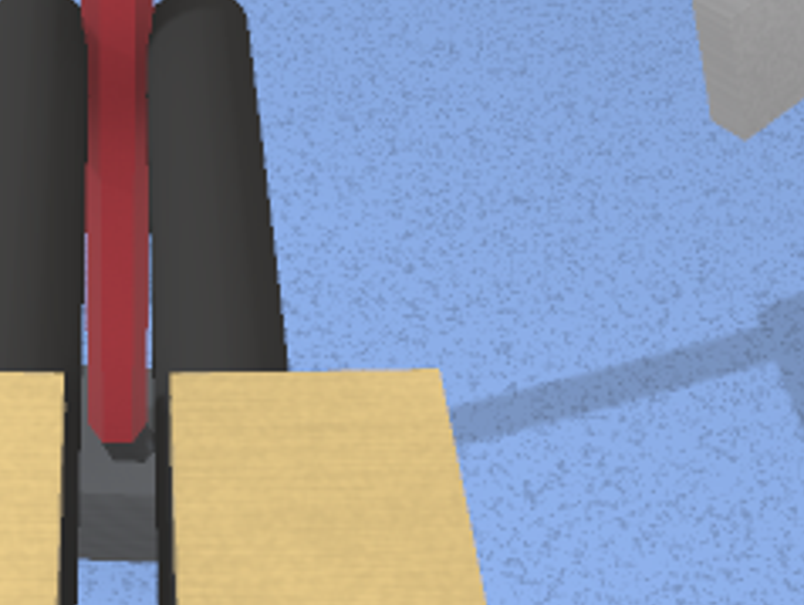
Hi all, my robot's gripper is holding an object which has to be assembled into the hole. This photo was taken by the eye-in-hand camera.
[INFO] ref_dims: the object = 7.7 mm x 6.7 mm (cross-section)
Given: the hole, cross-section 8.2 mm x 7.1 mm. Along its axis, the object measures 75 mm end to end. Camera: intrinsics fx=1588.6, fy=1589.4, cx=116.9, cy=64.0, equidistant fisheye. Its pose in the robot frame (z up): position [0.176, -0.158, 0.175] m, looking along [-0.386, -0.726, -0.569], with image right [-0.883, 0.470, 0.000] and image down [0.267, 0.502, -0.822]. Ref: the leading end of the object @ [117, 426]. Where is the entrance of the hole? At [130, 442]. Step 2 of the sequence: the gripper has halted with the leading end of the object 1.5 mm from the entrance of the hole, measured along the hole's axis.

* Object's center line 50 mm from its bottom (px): [117, 130]
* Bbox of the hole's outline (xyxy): [101, 422, 159, 462]
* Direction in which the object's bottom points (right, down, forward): [0.00, 0.82, 0.57]
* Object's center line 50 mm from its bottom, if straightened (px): [117, 130]
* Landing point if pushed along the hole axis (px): [117, 434]
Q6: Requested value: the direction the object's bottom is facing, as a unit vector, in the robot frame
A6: [0.00, 0.00, -1.00]
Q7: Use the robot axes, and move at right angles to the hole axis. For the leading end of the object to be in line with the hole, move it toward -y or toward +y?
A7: +y
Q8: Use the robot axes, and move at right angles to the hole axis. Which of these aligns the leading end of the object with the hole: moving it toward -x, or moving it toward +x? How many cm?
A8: -x, 0.09 cm
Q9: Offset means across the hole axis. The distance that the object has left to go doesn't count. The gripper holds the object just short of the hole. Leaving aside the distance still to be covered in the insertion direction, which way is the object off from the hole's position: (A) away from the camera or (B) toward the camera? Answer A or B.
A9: A
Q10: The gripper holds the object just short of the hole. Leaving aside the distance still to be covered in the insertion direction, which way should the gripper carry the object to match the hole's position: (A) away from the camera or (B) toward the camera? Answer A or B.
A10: B
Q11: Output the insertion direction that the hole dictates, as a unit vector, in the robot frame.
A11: [0.00, 0.00, -1.00]
